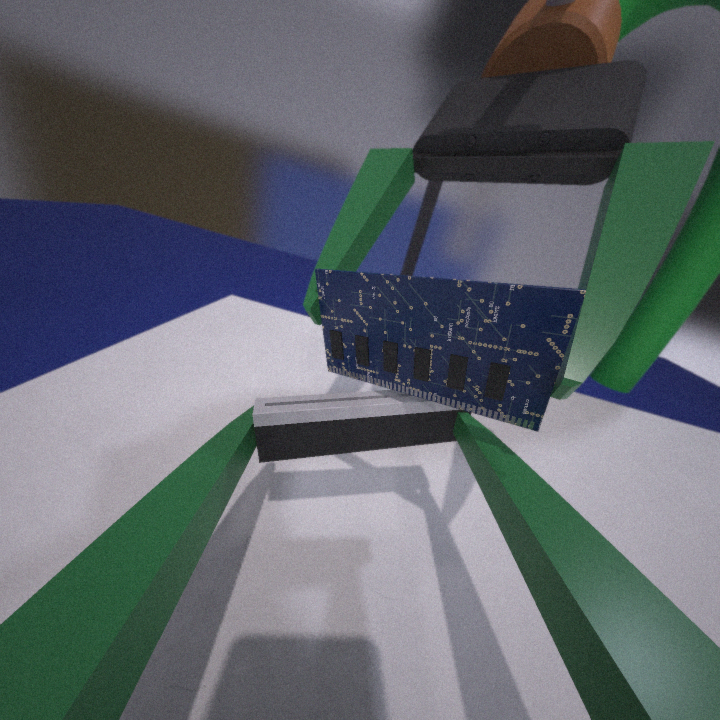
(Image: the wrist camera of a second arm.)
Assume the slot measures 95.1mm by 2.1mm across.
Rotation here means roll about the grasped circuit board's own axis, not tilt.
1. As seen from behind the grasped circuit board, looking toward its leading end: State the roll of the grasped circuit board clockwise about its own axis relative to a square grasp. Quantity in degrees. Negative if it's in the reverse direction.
0
